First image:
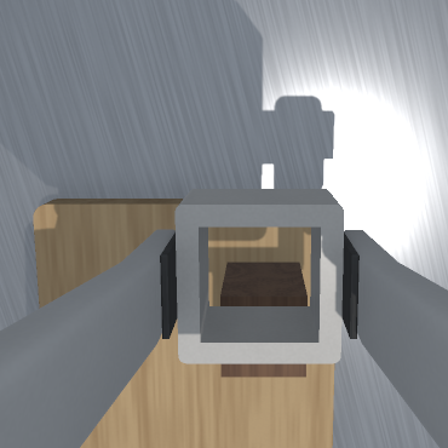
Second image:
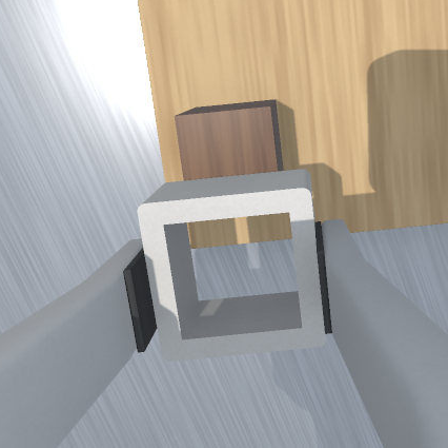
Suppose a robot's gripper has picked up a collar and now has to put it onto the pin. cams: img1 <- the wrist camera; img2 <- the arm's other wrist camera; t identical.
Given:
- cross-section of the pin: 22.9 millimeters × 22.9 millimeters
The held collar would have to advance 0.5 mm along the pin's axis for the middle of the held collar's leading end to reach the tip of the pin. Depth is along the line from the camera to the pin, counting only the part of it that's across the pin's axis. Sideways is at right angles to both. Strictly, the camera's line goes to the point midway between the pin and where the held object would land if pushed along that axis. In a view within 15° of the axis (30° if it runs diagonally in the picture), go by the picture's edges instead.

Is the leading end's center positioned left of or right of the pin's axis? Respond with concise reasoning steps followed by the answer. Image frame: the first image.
Leading end at (259, 257), pin at (263, 337)
Gap along the axis ≈ 0.5 mm
Pushed straight on, it lands at (259, 257)
Its miss has a component of 3.9 px left
Scale that way ≈ 3.81 px/mm
Offset = 3.9 / 3.81 = 1.0 mm
Answer: left
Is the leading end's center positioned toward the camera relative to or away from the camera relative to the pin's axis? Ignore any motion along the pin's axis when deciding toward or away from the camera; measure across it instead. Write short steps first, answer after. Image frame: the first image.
The first image: leading end at (259, 257), pin at (263, 337)
The second image: leading end at (244, 246), pin at (228, 158)
Let g be the gap along the axis, d the offset away from the first image's camera, and s the offset to the right in the first image
s ≈ -1.0 mm
In the first image it looks -19.3 mm out along the axis: 0.48 g + 0.88 d + 0.01 s = -19.3
In the second image it looks 14.9 mm out along the axis: 0.22 g - 0.7 d + 0.68 s = 14.9
Solving: g = 0.4 mm, d = -22.1 mm
Answer: toward
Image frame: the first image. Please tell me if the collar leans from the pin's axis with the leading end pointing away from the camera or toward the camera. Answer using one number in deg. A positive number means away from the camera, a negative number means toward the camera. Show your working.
Leading end at (259, 257)
10 mm back along its center line: (259, 271)
If it were straight, that would be at (259, 272)
The difference has a component of 0.6 px toward the camera
At about 4.04 px/mm, that's 0.6 / 4.04 = 0.1 mm
Its tail end leans asin(0.1 / 10) = 1° that way, so its leading end points away from the camera
Answer: 1
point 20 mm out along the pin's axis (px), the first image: (264, 383)
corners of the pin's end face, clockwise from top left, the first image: (220, 296), (307, 296), (306, 377), (221, 377)
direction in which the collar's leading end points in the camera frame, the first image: [0.00, -0.13, 0.99]
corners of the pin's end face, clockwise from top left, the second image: (174, 116), (270, 106), (280, 199), (187, 209)
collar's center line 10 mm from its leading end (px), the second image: (239, 261)
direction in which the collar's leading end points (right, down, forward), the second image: [-0.02, -0.20, 0.98]
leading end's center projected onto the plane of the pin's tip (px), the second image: (244, 245)
